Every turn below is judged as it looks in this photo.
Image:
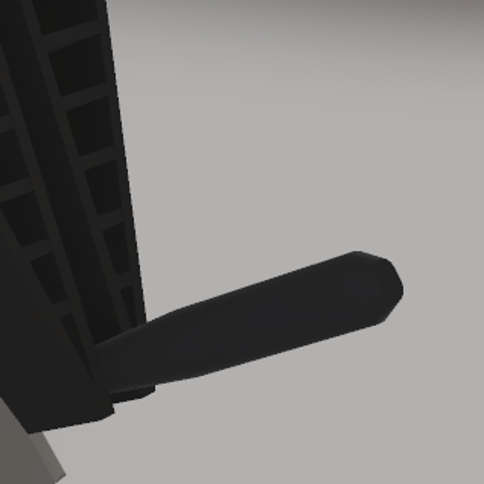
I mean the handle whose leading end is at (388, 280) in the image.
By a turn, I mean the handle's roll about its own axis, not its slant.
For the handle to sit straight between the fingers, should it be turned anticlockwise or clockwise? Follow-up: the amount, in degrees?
7° clockwise

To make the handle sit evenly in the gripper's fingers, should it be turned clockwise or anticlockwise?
clockwise
